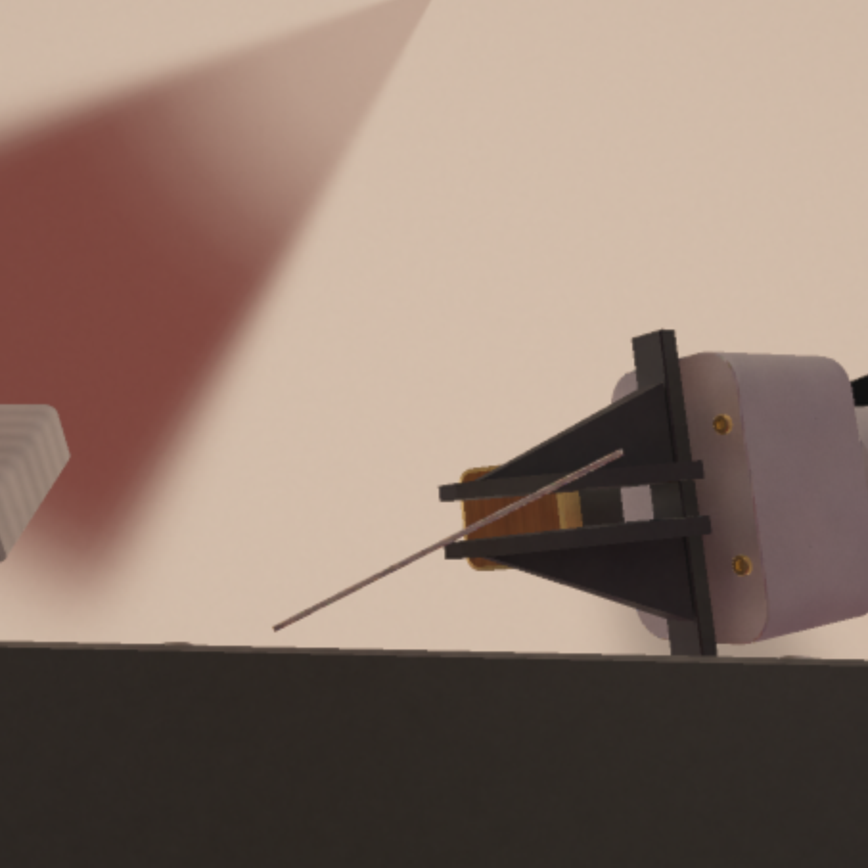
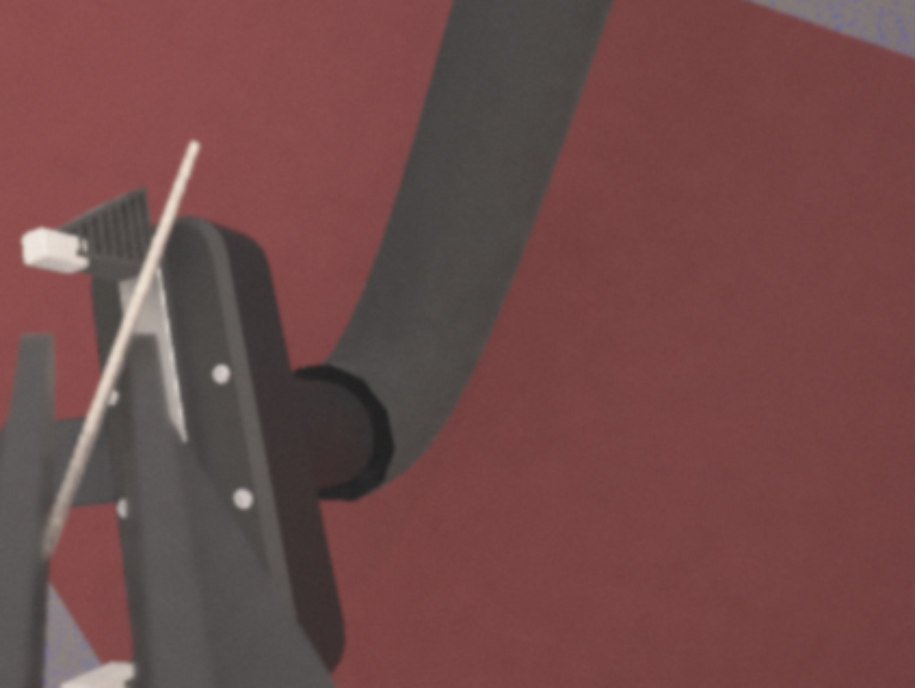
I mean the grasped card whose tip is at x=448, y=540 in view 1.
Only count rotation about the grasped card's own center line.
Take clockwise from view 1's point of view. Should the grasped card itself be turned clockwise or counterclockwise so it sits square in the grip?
clockwise
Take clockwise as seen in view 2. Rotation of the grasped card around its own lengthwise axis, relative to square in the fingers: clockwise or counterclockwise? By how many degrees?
clockwise, 21°
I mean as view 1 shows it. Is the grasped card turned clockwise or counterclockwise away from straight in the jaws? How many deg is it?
counterclockwise, 21°
